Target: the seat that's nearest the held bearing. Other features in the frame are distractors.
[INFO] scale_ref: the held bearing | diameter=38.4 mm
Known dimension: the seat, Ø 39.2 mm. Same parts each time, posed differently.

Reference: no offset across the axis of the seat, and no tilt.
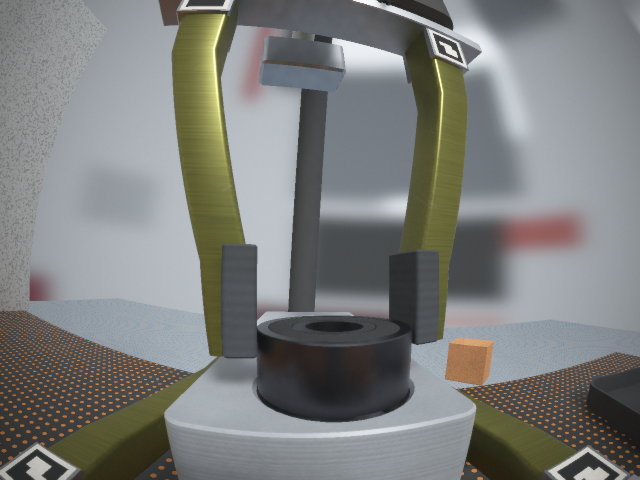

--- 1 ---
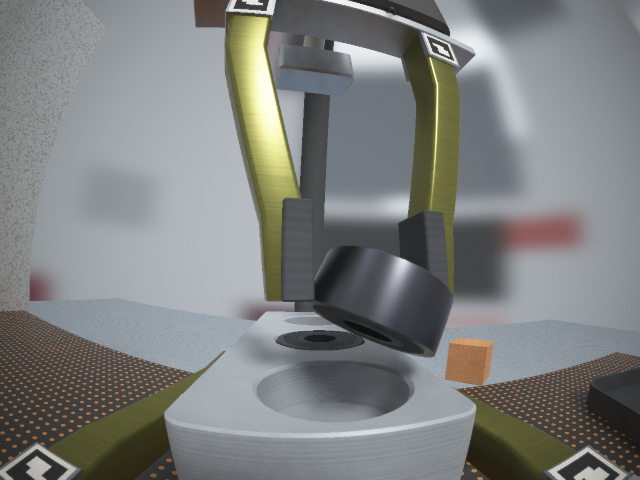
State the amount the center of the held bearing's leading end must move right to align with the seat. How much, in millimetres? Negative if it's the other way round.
-8.6

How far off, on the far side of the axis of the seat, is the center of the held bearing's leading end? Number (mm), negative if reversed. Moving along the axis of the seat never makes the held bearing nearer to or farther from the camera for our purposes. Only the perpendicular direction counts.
5.5
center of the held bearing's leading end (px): [367, 331]
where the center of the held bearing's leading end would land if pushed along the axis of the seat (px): [366, 376]
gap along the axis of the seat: 13.0 mm

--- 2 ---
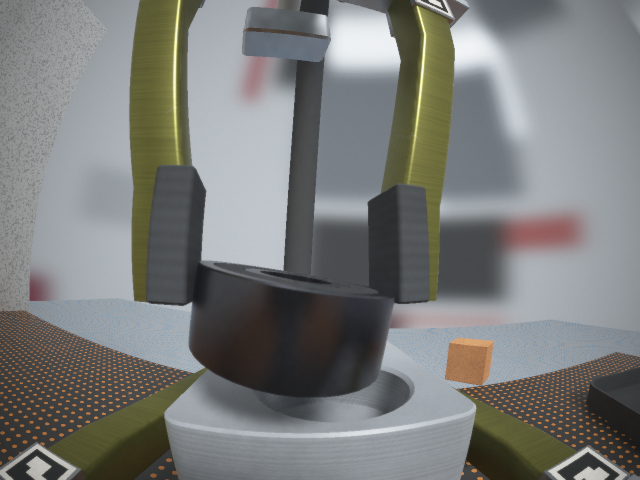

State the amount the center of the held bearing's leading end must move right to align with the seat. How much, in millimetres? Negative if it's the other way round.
10.9

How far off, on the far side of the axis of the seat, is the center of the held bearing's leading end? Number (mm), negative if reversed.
-13.5
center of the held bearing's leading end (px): [284, 351]
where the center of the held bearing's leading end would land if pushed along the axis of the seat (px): [286, 406]
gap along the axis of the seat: 12.6 mm

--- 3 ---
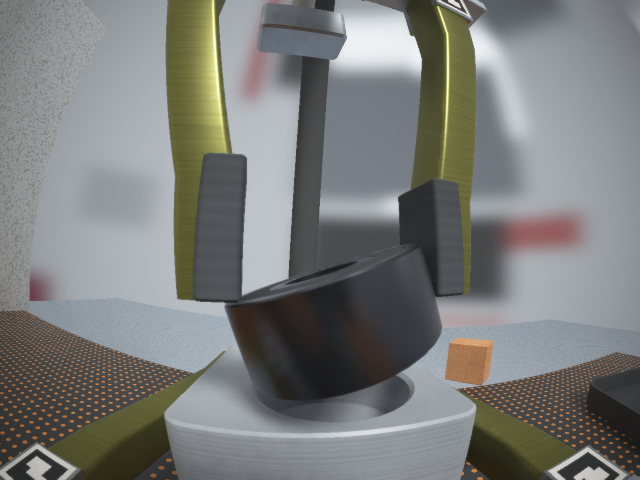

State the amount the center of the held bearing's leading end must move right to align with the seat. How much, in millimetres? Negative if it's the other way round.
-2.4

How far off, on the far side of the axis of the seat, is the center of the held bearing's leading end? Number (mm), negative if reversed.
-14.7
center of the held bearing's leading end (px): [345, 346]
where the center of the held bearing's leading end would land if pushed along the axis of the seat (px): [343, 408]
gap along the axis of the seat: 14.1 mm

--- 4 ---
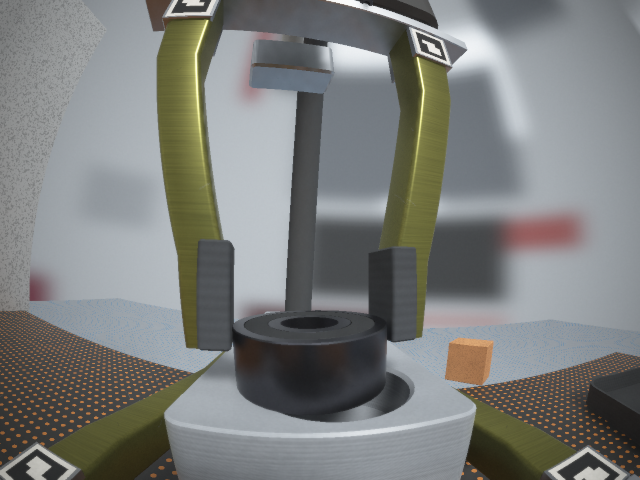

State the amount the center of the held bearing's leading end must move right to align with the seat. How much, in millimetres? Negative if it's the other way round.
5.8

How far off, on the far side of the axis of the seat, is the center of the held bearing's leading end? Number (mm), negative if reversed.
0.9
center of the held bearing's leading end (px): [310, 378]
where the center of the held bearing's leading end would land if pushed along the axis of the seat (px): [310, 381]
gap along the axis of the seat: 1.0 mm

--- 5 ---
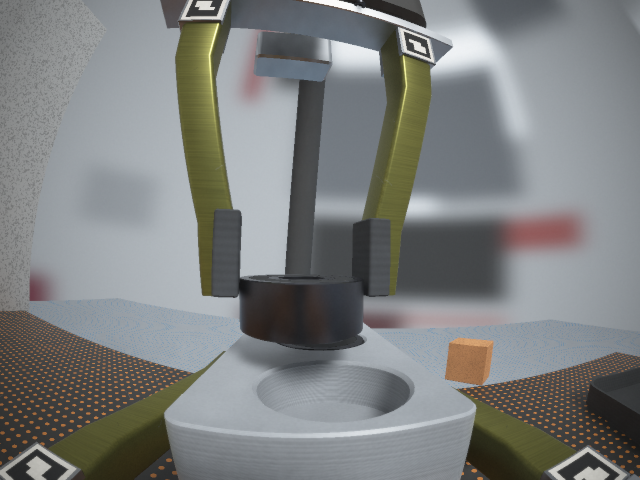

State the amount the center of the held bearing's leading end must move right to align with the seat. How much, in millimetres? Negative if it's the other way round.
9.1

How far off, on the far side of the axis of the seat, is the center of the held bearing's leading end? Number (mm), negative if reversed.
18.2
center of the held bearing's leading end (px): [301, 326]
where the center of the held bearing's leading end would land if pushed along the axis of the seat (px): [301, 362]
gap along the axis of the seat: 12.1 mm

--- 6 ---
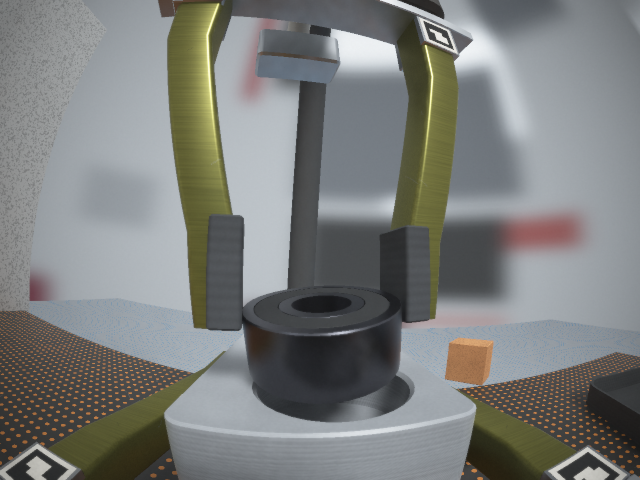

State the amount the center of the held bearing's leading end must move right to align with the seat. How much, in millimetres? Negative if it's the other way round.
2.4

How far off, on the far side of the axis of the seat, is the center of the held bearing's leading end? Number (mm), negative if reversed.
0.9
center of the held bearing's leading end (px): [324, 359]
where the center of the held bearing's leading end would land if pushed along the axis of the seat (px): [323, 382]
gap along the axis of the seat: 6.4 mm

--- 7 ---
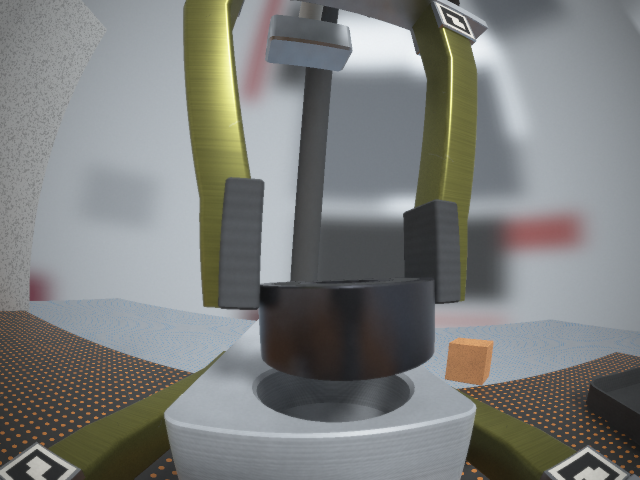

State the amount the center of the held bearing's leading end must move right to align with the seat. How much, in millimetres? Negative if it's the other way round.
-3.3

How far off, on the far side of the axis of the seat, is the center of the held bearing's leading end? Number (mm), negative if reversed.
-7.2
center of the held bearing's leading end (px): [347, 349]
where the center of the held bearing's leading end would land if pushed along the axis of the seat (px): [346, 394]
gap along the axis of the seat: 11.5 mm
